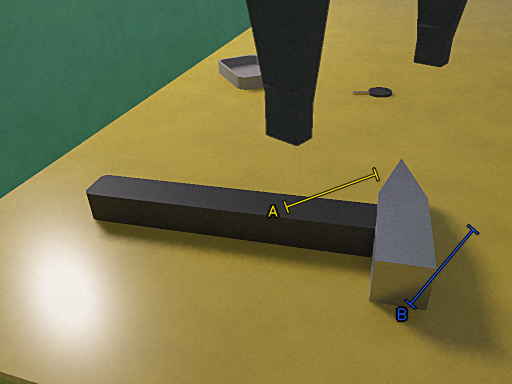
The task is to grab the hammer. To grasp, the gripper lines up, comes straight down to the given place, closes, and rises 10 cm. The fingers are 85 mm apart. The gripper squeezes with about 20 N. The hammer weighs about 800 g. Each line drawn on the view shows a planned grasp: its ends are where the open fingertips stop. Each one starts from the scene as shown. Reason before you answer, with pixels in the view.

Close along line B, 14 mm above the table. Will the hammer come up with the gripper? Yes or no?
Open fingertips: (410, 304) and (473, 229)
Way in: clear.
The fingers overlap it by 17 mm from their tips.
They meet a corner or a slope.
That's too steep for friction to hold.
Answer: No

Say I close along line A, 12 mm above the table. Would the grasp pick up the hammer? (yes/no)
Open fingertips: (286, 207) and (376, 174)
Way in: a finger hits the hammer at (274, 194).
Answer: no
